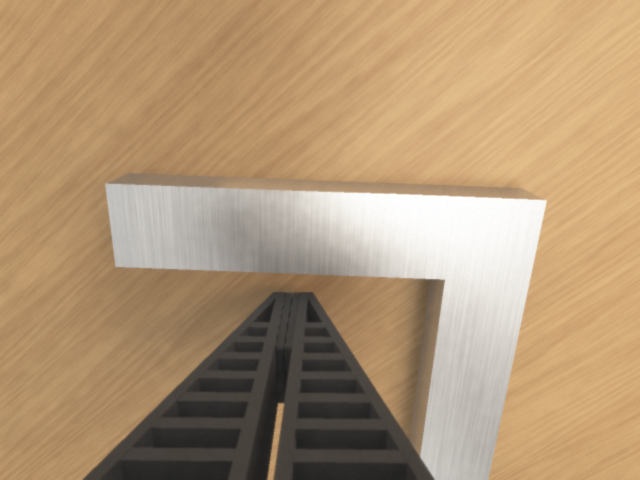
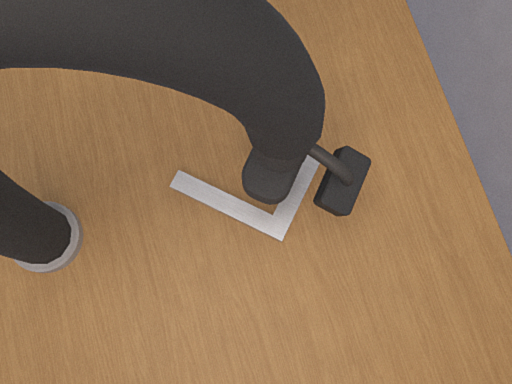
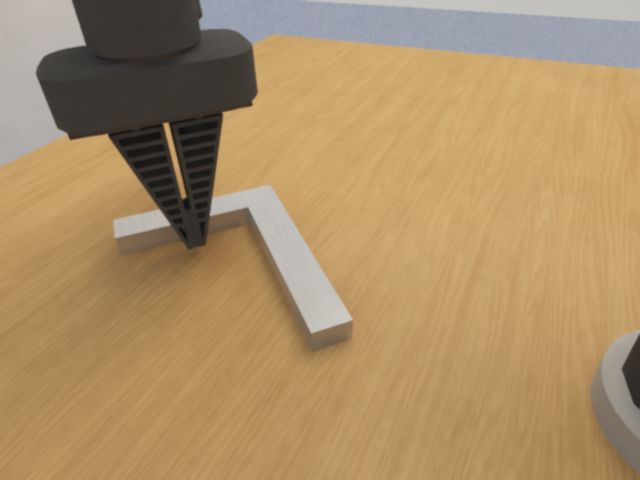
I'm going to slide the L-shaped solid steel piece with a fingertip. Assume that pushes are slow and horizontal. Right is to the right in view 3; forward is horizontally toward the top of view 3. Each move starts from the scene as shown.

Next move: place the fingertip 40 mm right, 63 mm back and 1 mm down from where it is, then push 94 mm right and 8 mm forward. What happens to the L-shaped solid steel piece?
It slides, and turns counterclockwise by about 30° (seen from above).

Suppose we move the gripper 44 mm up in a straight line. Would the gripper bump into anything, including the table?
No

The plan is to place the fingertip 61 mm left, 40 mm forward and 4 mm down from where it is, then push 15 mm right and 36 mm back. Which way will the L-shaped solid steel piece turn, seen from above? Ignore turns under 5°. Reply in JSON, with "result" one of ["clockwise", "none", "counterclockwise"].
{"result": "counterclockwise"}

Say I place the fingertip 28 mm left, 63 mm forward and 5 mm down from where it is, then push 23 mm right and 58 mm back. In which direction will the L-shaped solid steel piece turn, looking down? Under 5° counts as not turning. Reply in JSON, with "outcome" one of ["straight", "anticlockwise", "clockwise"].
{"outcome": "anticlockwise"}

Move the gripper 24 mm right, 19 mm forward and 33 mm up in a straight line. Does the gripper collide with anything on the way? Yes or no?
No

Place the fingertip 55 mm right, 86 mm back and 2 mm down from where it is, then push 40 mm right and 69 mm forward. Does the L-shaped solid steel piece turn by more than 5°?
Yes.

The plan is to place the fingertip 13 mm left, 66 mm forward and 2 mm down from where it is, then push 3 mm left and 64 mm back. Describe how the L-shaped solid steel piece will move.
It slides, and turns counterclockwise by about 20° (seen from above).
